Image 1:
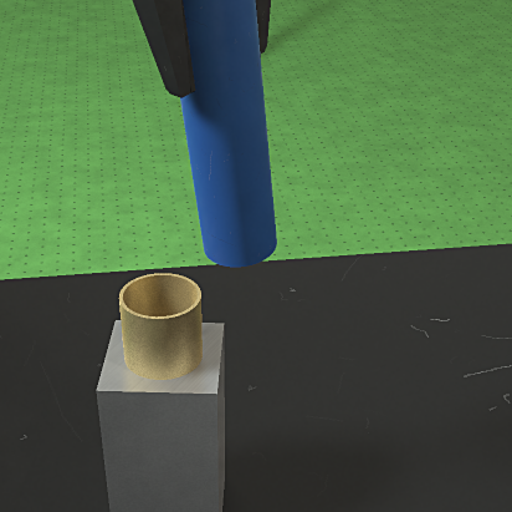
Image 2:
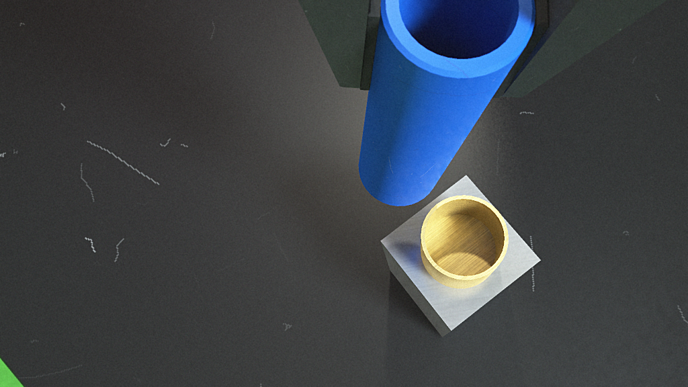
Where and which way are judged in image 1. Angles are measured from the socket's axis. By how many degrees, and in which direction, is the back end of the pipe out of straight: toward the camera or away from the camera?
5°, toward the camera
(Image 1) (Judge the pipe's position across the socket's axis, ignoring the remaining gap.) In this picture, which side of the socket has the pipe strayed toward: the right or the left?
It has strayed toward the right.
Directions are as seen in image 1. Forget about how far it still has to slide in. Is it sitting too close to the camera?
No
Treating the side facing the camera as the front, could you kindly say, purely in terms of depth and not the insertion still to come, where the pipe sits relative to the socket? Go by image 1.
Behind it
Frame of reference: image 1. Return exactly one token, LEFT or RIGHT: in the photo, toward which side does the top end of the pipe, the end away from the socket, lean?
LEFT
